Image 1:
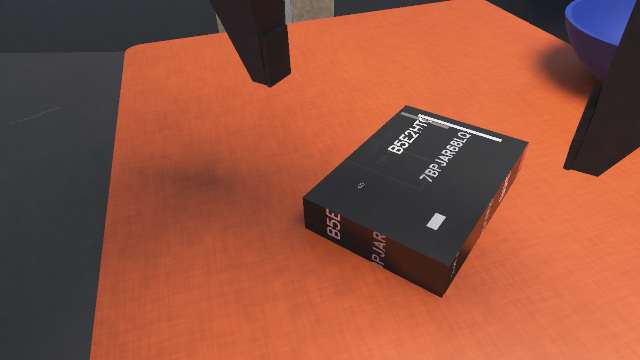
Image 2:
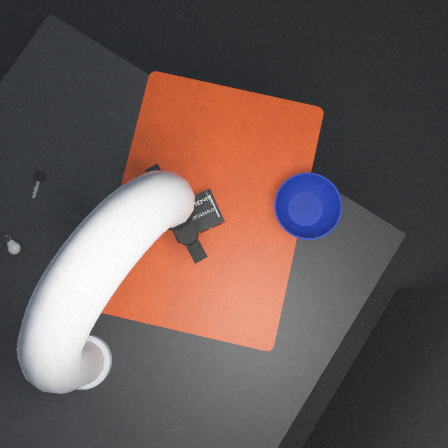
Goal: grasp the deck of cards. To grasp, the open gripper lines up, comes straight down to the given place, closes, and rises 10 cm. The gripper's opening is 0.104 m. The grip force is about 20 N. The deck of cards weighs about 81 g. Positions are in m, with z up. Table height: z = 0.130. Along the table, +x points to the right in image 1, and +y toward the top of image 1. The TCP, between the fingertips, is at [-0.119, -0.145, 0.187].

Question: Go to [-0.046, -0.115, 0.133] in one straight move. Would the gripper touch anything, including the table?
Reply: Yes
